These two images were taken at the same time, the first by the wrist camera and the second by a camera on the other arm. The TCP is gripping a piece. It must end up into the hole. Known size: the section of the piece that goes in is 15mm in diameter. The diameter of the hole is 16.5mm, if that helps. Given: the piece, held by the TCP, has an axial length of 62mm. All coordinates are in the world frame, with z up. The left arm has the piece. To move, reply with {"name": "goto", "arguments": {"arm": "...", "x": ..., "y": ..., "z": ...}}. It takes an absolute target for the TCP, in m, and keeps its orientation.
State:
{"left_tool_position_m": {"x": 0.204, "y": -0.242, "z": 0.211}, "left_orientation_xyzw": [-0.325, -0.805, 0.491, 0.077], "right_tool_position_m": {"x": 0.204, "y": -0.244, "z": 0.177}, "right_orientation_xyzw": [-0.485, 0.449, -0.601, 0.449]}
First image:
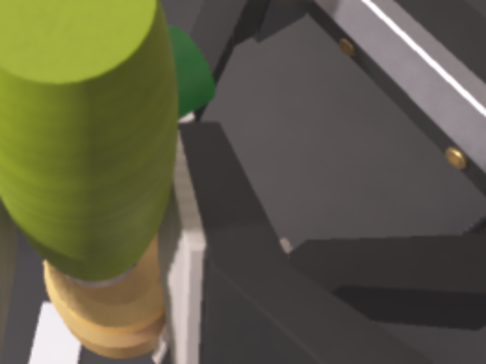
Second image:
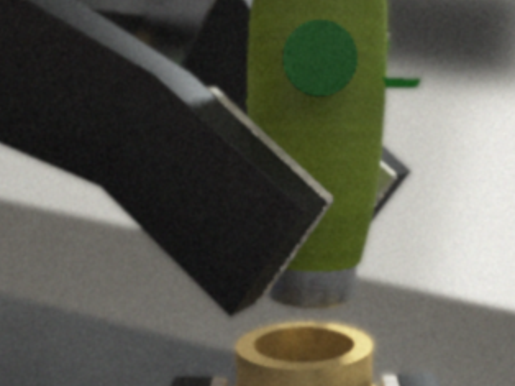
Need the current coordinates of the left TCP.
{"x": 0.204, "y": -0.242, "z": 0.211}
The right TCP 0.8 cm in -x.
{"name": "goto", "arguments": {"arm": "right", "x": 0.196, "y": -0.244, "z": 0.177}}
